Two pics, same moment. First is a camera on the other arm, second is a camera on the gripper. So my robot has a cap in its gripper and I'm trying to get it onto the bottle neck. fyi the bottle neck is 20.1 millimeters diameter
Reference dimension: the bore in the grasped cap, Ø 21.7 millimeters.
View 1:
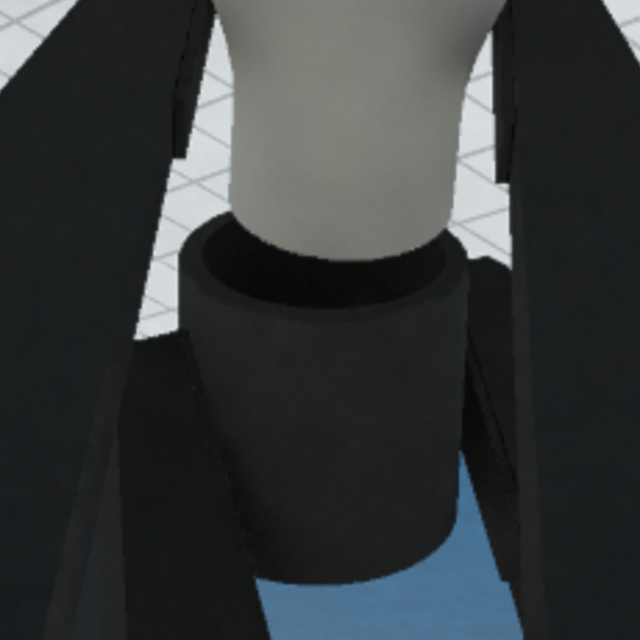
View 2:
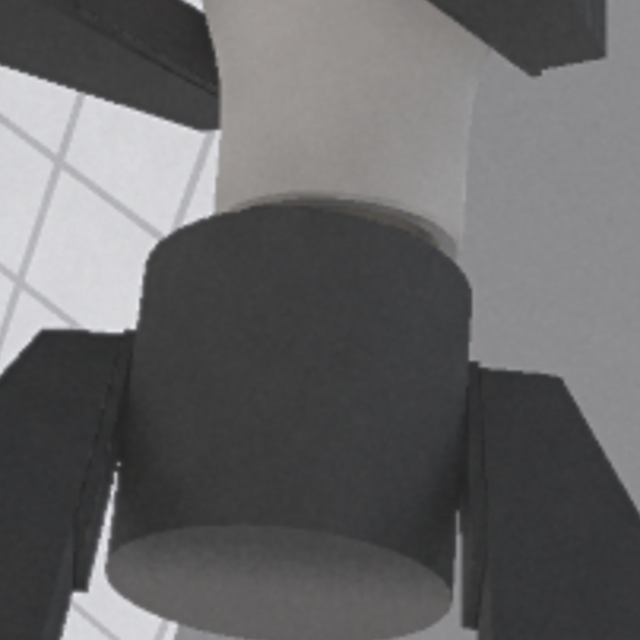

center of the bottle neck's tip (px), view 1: [340, 203]
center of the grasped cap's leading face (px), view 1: [324, 253]
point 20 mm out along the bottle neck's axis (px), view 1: [327, 390]
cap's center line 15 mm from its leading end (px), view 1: [320, 404]
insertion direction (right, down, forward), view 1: [0.08, -0.92, -0.37]
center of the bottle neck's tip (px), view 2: [336, 244]
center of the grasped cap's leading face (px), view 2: [308, 285]
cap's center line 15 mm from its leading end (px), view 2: [290, 461]
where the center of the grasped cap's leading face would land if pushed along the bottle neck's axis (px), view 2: [311, 237]
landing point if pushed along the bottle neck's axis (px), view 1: [327, 213]

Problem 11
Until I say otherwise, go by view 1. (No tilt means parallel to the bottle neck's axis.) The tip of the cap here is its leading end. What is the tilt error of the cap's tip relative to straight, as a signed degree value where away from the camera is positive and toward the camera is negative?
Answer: +6°

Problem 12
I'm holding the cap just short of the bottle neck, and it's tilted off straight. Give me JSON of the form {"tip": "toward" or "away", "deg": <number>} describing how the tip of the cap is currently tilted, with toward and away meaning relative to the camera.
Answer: {"tip": "away", "deg": 6}

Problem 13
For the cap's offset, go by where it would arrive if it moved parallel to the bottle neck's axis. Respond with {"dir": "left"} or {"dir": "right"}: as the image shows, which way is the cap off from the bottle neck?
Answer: {"dir": "left"}

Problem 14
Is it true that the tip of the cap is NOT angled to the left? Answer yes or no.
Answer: no

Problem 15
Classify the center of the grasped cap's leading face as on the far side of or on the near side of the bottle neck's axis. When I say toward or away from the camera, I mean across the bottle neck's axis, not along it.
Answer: near side

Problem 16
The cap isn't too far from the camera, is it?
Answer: No, it isn't.
